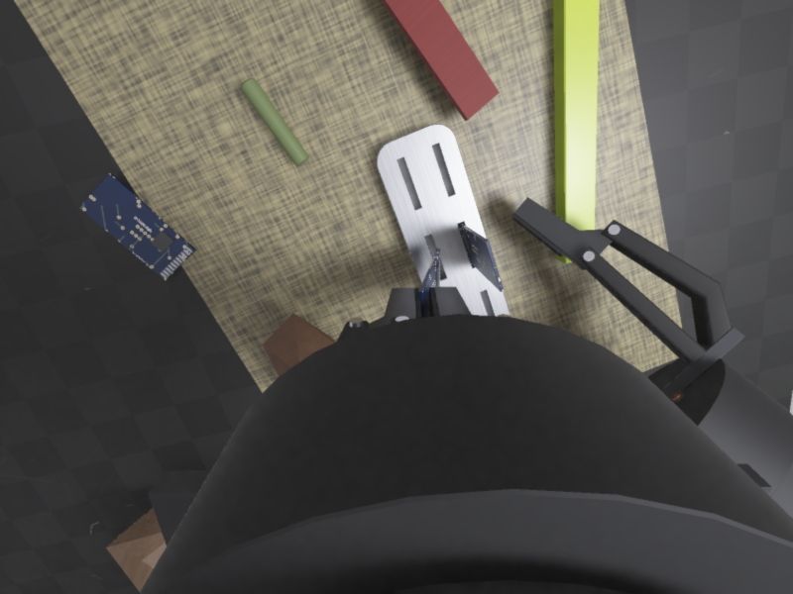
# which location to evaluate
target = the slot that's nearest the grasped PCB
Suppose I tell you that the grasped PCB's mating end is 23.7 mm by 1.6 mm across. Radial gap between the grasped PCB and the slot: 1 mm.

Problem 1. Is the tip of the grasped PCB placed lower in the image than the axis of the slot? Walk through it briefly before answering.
Tip at (438, 271), slot at (436, 258)
Gap along the axis ≈ 13.0 mm
Pushed straight in, it lands at (434, 264)
Its miss has a component of 6.7 px toward the bottom of the picture
Scale that way ≈ 1.84 px/mm
Offset = 6.7 / 1.84 = 3.6 mm
=> yes
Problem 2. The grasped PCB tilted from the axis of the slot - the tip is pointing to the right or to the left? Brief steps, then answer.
Tip at (438, 271)
30 mm back along its center line: (429, 296)
If it were straight, that would be at (451, 289)
The difference has a component of 20.6 px to the left
At about 2.29 px/mm, that's 20.6 / 2.29 = 9.0 mm
Its rear end leans asin(9.0 / 30) = 17° that way, so its tip points to the right
=> right
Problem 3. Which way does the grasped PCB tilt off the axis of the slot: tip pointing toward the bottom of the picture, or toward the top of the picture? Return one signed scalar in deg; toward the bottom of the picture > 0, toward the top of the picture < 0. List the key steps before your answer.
Tip at (438, 271)
30 mm back along its center line: (429, 296)
If it were straight, that would be at (451, 289)
The difference has a component of 7.5 px toward the bottom of the picture
At about 2.2 px/mm, that's 7.5 / 2.2 = 3.4 mm
Its rear end leans asin(3.4 / 30) = 7° that way, so its tip points toward the top of the picture
=> -7
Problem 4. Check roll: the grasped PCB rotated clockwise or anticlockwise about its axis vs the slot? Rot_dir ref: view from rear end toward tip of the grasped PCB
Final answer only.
clockwise
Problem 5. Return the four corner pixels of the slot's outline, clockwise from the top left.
(424, 236), (431, 234), (447, 278), (440, 280)
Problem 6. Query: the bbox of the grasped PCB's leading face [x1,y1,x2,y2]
[437, 248, 440, 292]
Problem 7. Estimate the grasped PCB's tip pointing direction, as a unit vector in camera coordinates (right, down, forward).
[0.22, -0.42, 0.88]
